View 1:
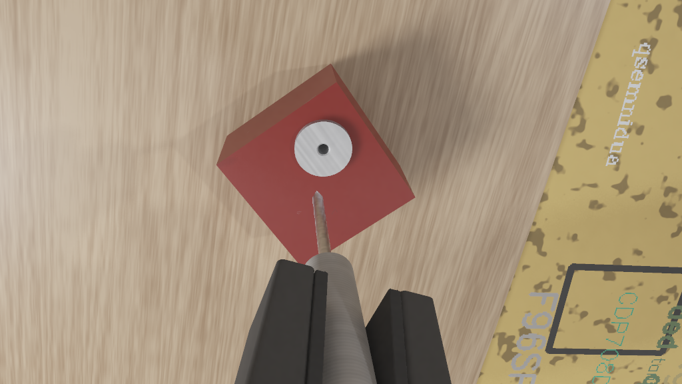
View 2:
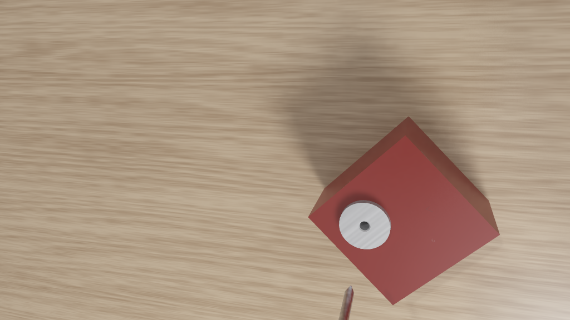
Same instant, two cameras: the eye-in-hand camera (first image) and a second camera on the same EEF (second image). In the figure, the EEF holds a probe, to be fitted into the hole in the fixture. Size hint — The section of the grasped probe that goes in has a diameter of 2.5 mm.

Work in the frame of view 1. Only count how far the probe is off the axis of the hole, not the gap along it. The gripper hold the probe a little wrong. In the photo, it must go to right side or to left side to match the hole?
Right side

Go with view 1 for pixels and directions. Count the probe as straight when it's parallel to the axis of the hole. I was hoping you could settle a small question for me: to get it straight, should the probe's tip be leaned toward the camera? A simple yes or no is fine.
No
